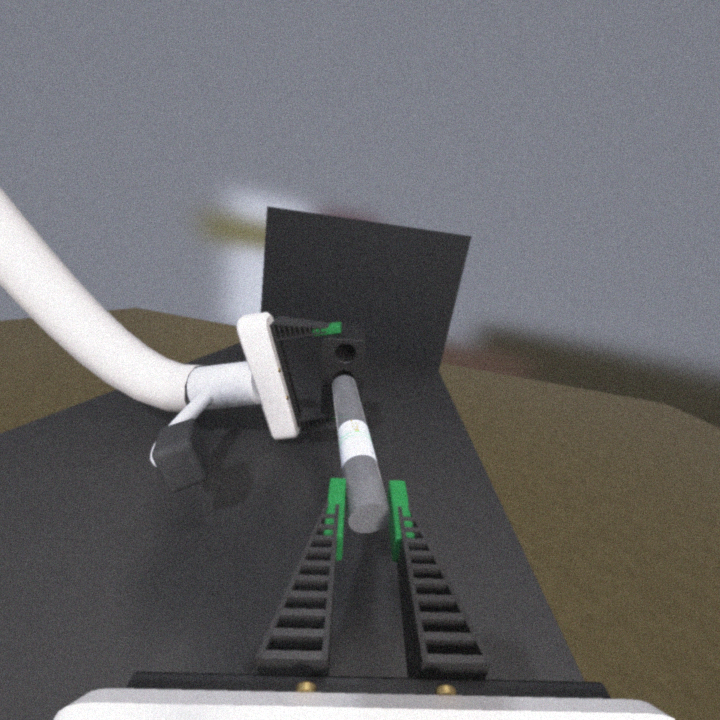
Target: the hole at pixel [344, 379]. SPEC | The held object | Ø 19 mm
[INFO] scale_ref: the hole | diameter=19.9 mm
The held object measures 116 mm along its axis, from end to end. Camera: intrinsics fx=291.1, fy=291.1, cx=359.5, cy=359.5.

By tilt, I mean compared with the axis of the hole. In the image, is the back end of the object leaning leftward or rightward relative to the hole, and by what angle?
Rightward, 8°
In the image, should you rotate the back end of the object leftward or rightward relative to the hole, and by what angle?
Leftward, 8°
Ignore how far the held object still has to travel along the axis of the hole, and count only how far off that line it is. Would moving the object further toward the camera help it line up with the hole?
No
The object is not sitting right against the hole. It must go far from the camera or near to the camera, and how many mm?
Far from the camera, by 29.7 mm.
